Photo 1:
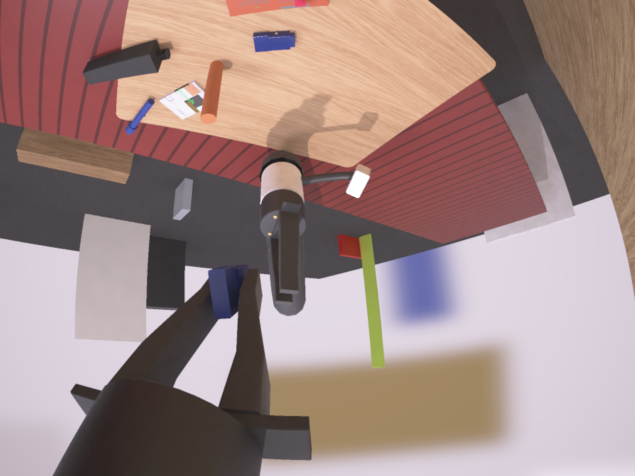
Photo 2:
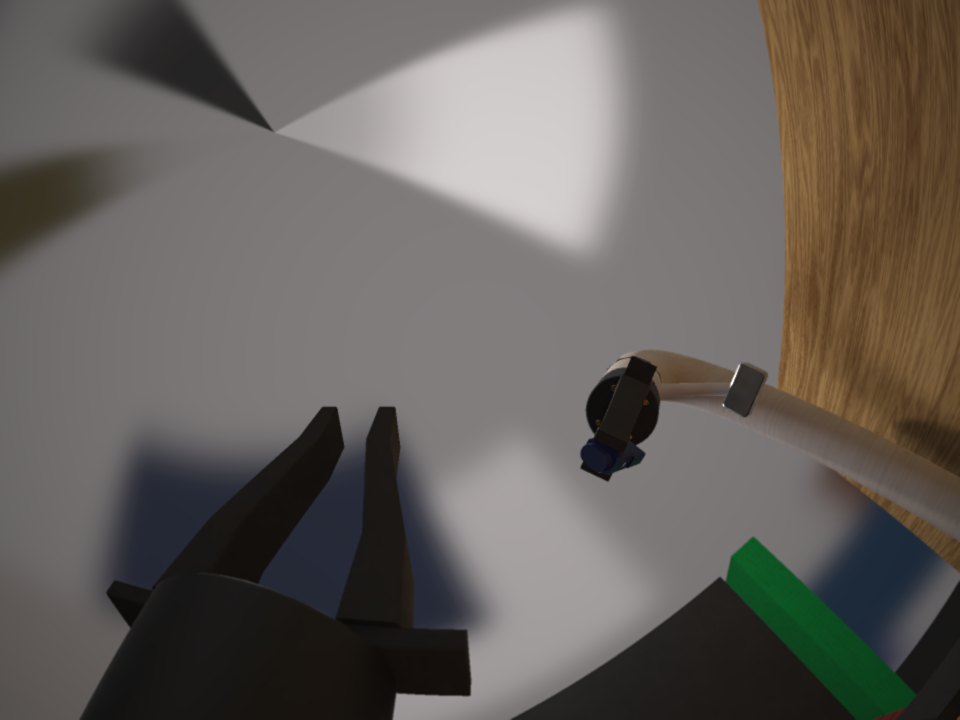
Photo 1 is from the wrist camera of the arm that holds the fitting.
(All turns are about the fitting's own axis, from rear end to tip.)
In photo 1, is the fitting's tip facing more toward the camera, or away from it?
Away
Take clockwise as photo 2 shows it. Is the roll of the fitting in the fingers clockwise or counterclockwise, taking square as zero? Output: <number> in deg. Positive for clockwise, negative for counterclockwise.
6
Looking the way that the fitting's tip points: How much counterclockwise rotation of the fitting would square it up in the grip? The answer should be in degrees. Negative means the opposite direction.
-6
